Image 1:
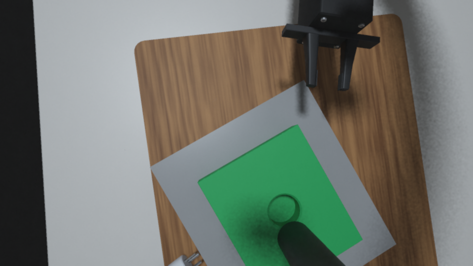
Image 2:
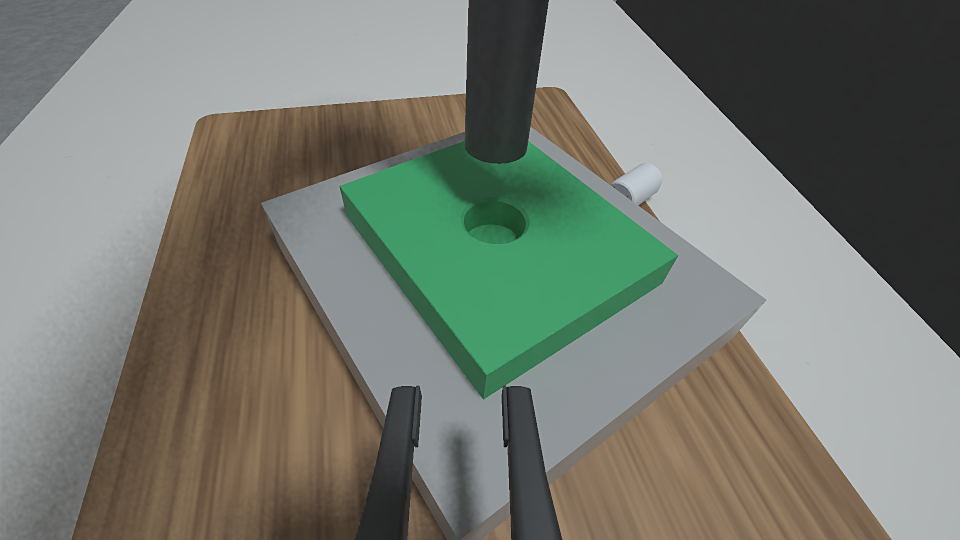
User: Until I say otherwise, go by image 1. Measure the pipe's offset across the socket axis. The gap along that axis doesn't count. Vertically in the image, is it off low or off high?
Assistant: Low
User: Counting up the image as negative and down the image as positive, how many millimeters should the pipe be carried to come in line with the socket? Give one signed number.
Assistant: -17.4 mm
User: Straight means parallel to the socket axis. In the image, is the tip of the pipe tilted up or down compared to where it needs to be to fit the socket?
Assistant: up
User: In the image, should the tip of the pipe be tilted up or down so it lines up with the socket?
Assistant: down
